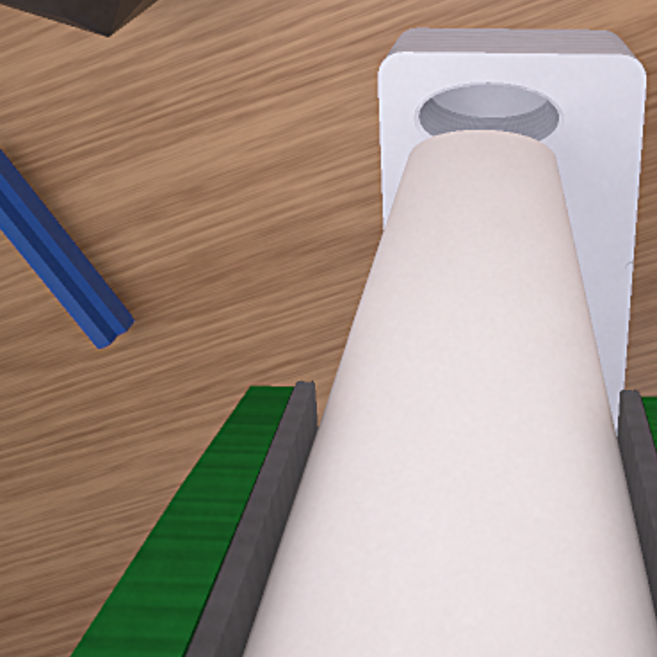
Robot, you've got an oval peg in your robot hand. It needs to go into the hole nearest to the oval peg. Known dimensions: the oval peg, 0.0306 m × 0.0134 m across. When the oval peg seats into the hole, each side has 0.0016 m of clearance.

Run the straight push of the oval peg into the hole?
Yes. It's lined up and straight, so push it straight in.

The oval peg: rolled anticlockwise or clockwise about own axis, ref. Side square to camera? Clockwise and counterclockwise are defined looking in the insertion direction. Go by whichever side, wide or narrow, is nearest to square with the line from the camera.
anticlockwise

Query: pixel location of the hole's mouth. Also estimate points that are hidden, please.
[488, 119]

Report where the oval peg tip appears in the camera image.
[482, 160]

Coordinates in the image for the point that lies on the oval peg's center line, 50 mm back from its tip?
[472, 342]

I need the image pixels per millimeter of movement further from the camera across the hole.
3.9

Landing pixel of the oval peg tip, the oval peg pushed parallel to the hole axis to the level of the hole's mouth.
[484, 122]
